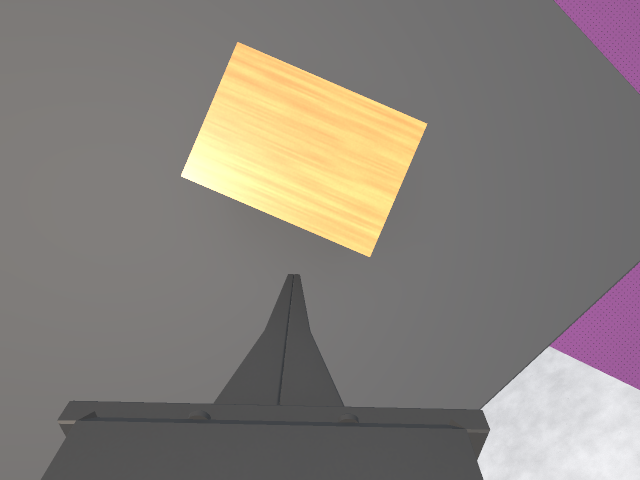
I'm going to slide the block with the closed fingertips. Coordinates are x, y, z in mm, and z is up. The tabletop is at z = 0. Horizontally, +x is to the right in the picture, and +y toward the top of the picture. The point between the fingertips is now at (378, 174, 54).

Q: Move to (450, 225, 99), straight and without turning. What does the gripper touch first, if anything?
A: The block
